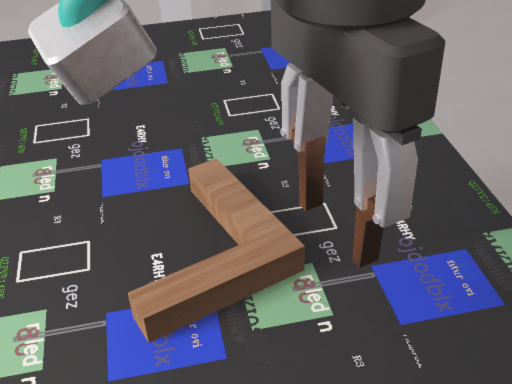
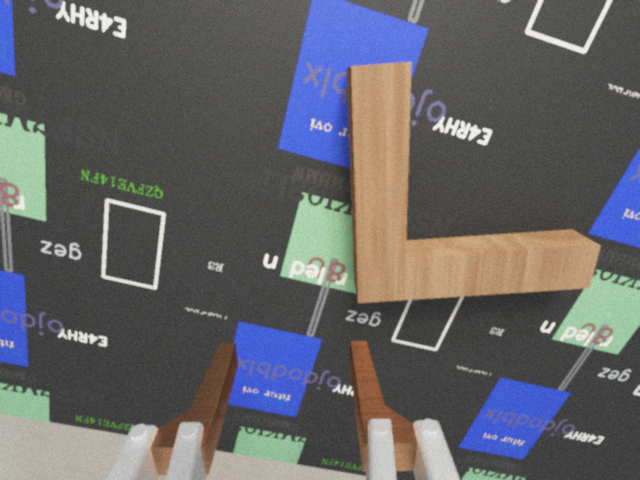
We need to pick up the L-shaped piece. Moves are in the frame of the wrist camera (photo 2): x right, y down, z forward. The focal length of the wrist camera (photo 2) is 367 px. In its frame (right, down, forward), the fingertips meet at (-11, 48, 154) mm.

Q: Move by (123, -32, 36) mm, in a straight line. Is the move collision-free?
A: No

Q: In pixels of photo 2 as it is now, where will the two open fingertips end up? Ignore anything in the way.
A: (490, 269) and (580, 268)

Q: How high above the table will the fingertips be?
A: 12 mm

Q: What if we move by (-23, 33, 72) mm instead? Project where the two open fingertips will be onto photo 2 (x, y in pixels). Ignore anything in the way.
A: (225, 371) and (302, 370)

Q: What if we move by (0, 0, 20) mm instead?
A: (246, 341) and (346, 340)

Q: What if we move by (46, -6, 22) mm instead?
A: (343, 327) and (442, 326)

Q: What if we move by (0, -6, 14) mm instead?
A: (244, 331) and (347, 329)

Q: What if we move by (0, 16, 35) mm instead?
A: (252, 364) and (344, 363)

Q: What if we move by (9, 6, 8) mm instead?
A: (261, 362) and (368, 360)
